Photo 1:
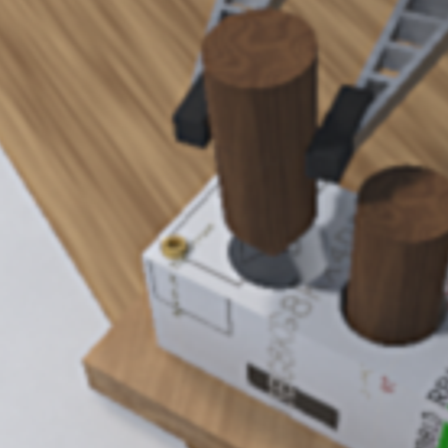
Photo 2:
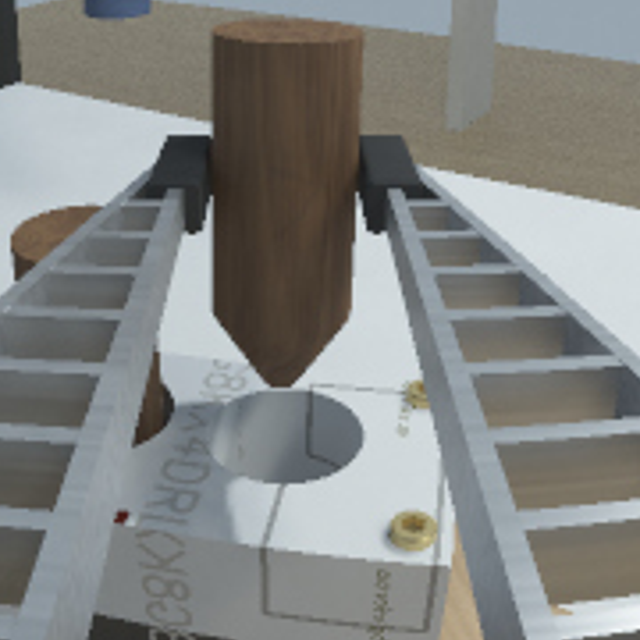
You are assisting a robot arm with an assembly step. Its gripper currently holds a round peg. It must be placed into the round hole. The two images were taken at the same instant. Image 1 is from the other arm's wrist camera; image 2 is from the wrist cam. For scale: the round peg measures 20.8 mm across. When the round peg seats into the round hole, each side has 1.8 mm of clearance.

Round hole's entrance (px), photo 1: [278, 249]
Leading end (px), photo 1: [272, 247]
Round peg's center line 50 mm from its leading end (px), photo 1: [260, 67]
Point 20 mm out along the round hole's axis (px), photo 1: [278, 186]
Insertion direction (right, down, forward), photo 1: [0.05, 0.52, 0.85]
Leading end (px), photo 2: [280, 379]
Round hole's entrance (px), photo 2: [284, 433]
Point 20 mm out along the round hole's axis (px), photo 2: [284, 324]
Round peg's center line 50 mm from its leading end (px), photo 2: [287, 62]
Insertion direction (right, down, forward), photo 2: [0.00, 0.96, 0.30]
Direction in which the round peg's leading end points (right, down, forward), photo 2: [-0.02, 0.97, 0.24]
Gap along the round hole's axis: 7 mm
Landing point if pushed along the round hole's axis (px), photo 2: [280, 412]
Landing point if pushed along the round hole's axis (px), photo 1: [273, 266]
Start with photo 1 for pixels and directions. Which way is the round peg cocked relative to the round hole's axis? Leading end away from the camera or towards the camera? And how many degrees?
Away, 2°
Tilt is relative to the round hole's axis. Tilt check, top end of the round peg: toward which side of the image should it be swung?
Right
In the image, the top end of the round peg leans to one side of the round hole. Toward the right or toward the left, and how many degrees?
Toward the left, 2°
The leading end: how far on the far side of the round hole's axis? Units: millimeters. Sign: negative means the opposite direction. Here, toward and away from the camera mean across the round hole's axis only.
-5
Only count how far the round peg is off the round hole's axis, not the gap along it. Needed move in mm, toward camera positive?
-5 mm
